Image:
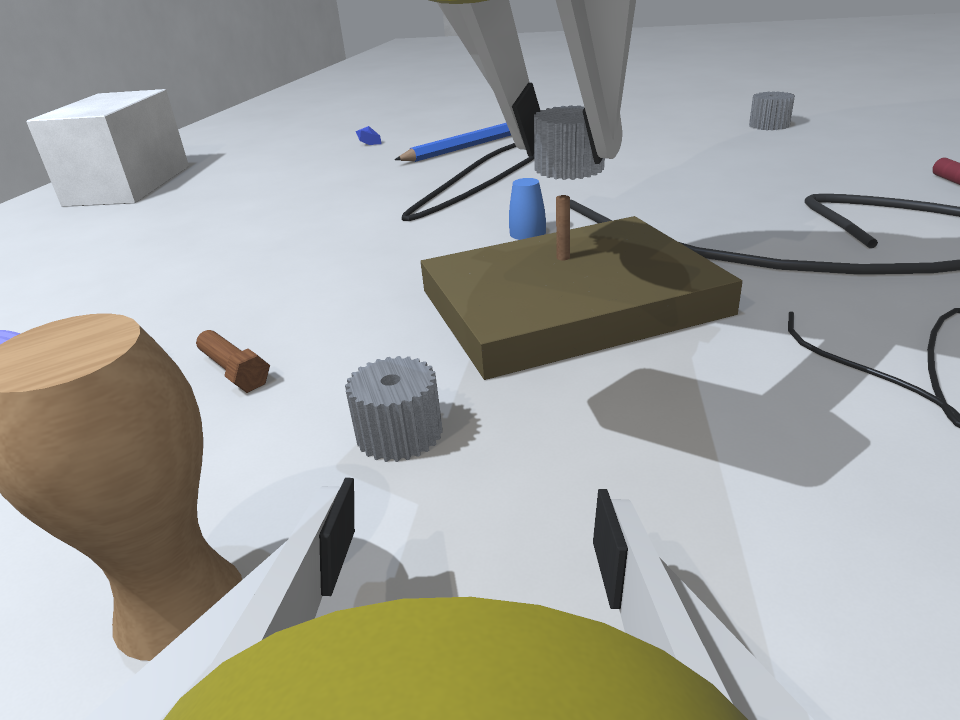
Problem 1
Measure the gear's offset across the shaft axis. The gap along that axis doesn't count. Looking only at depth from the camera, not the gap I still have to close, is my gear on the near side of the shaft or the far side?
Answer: It's on the far side.
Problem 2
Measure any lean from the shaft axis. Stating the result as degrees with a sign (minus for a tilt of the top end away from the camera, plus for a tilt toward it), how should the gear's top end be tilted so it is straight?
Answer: -2°
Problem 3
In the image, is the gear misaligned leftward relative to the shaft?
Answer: No
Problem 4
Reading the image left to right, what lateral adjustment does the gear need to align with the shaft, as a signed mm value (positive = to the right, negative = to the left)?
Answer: -2.7 mm
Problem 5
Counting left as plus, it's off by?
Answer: -2.7 mm
